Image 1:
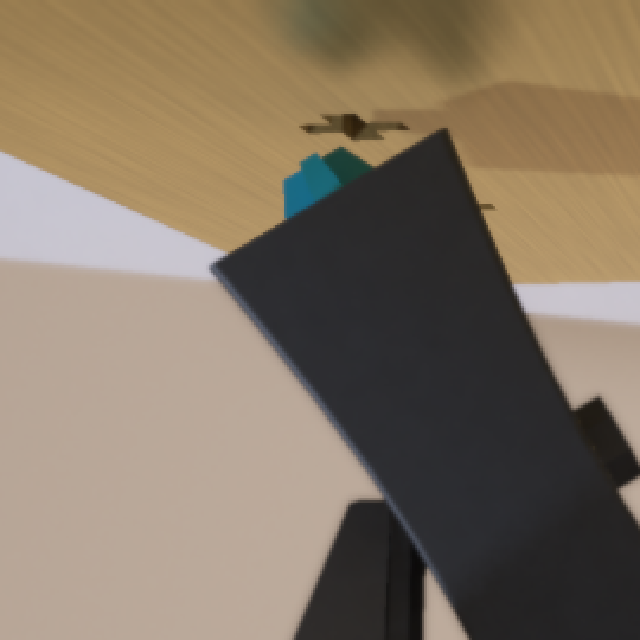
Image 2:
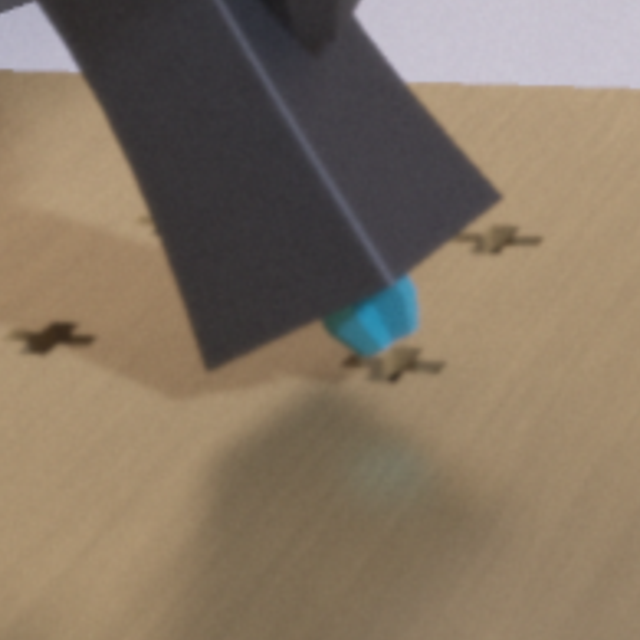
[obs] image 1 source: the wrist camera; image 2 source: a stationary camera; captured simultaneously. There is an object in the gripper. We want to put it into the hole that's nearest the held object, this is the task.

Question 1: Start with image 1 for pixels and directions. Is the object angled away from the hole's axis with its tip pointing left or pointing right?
left

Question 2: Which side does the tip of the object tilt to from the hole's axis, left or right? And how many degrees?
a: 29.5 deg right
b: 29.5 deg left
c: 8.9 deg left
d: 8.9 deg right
b

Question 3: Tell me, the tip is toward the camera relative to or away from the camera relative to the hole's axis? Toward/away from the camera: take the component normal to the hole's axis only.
toward

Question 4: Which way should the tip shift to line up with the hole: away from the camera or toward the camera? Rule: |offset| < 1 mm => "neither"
away

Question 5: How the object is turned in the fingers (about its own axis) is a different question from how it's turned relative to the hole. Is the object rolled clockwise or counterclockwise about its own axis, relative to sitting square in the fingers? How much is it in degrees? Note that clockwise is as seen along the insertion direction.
0.3 deg counterclockwise

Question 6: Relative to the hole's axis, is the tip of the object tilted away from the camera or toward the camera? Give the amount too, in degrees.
6.2 deg away
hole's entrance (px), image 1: (353, 127)
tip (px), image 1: (313, 165)
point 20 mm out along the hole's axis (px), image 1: (357, 395)
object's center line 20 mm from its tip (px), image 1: (454, 405)
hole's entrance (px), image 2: (393, 364)
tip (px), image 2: (389, 342)
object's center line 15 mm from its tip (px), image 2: (292, 174)
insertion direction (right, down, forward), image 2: [0.11, 0.94, 0.33]
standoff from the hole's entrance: 3.9 mm
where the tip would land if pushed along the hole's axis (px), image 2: (391, 390)
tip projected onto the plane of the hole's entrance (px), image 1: (313, 110)
